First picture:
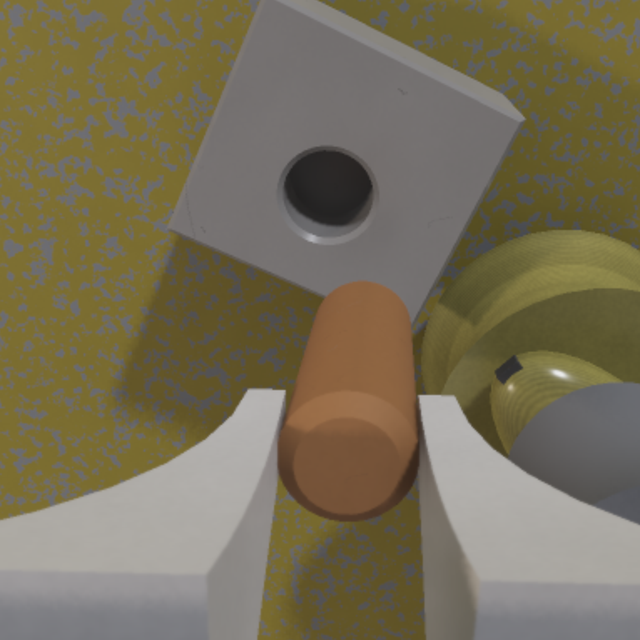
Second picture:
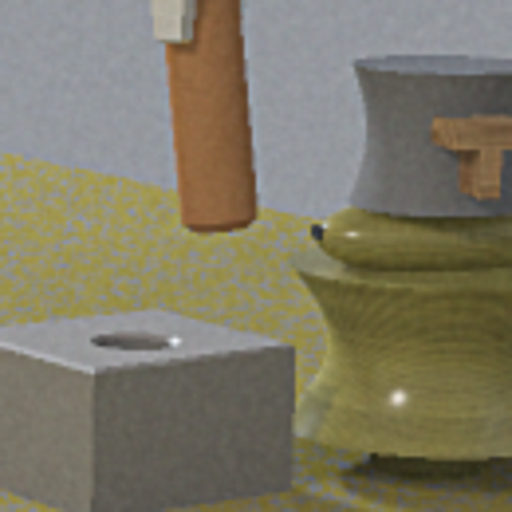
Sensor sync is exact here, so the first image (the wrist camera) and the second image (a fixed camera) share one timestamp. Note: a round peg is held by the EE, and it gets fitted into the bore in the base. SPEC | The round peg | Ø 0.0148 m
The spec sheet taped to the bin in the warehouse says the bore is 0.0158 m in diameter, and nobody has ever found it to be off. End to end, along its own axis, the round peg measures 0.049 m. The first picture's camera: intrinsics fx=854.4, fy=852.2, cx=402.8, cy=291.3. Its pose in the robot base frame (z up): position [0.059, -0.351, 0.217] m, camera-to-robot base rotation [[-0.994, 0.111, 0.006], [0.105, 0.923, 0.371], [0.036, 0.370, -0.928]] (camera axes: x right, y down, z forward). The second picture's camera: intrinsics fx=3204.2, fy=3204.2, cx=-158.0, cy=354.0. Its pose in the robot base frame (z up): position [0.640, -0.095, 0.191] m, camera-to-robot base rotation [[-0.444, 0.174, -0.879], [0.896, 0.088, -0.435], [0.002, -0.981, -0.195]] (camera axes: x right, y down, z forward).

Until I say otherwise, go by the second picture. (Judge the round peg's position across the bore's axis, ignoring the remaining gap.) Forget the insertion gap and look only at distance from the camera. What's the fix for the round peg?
Move it away from the camera.

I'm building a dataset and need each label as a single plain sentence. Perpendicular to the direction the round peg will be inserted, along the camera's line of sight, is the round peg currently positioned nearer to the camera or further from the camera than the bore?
It is positioned nearer to the camera.

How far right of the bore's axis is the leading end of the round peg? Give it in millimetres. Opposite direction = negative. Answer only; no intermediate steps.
15.6

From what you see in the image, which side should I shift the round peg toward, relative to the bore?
The left

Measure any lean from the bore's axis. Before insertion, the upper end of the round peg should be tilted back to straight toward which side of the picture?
Right

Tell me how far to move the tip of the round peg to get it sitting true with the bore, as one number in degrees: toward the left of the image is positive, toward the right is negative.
6°

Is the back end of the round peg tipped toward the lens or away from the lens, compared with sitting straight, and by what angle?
Away from the lens, 2°

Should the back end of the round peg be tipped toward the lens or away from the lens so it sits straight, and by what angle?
Toward the lens, 2°
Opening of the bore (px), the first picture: (328, 196)
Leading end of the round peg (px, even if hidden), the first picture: (363, 323)
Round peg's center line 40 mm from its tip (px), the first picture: (351, 431)
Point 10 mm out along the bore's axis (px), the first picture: (325, 212)
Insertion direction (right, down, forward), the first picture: [-0.04, -0.37, 0.93]
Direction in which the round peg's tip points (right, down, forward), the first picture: [-0.01, -0.26, 0.96]
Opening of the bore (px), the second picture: (136, 341)
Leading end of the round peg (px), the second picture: (220, 229)
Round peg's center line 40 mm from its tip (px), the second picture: (201, 19)
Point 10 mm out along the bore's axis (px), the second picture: (137, 290)
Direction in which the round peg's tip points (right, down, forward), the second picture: [0.11, 0.98, 0.15]
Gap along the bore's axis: 22.4 mm
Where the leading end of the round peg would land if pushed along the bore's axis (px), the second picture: (217, 344)
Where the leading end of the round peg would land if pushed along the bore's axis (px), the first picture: (364, 273)

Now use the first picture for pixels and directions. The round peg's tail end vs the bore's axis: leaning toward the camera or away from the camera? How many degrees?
Toward, 6°
